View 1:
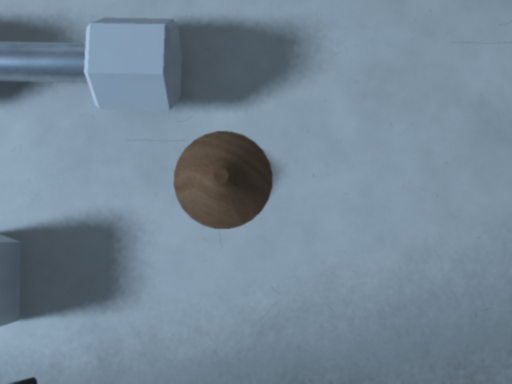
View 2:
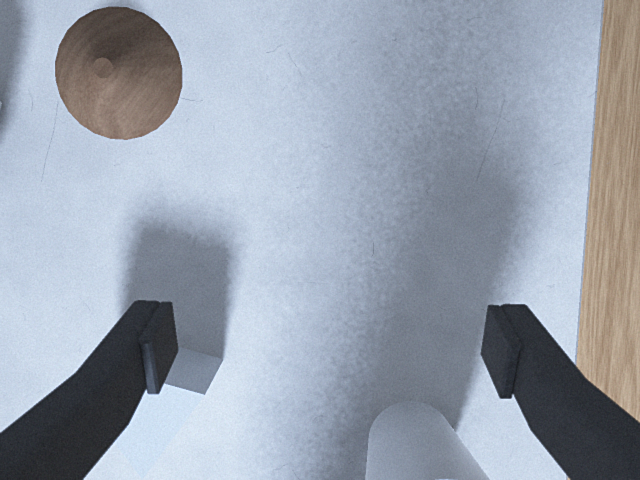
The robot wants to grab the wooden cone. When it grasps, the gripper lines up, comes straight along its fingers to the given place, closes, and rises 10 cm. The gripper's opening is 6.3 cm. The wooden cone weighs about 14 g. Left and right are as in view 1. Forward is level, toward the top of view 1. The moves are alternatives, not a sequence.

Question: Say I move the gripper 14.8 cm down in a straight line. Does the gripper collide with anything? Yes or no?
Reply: No

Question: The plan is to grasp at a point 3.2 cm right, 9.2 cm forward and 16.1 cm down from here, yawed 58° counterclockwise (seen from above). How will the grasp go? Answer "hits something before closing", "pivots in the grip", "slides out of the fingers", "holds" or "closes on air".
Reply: closes on air
